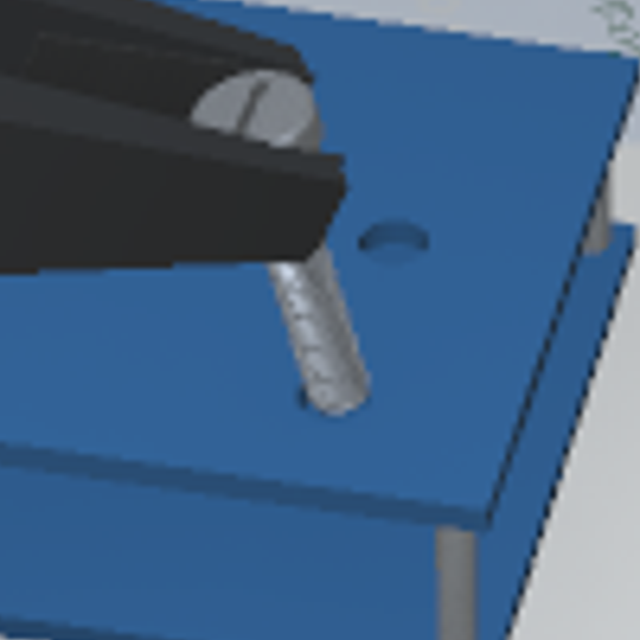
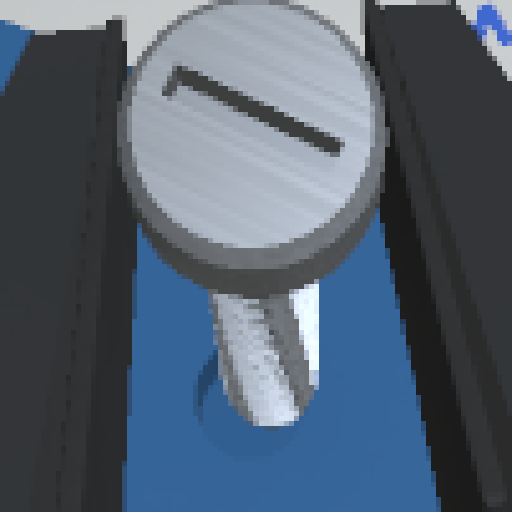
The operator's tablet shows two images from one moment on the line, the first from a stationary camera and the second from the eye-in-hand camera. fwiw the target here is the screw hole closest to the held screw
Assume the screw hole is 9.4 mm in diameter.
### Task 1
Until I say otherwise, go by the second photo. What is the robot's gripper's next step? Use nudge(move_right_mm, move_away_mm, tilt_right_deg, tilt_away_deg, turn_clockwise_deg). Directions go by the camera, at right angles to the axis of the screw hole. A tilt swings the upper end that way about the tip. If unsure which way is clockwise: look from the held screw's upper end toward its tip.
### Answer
nudge(-1.9, -0.4, -1, 11, 0)
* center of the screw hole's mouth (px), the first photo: (333, 396)
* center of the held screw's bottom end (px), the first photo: (340, 392)
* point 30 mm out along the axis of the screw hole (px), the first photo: (326, 222)
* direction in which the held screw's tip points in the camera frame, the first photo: [0.05, 0.72, 0.69]
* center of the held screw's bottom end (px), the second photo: (270, 374)
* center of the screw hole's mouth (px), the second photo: (250, 396)
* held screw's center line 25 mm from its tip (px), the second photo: (262, 274)
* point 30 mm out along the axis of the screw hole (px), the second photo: (219, 194)
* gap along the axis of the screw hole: 0.0022 m
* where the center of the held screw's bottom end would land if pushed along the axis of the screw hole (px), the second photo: (271, 387)
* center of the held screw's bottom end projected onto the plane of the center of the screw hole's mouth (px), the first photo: (340, 404)
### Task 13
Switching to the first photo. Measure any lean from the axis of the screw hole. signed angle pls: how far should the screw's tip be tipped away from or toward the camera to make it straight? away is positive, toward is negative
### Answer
-3.7°
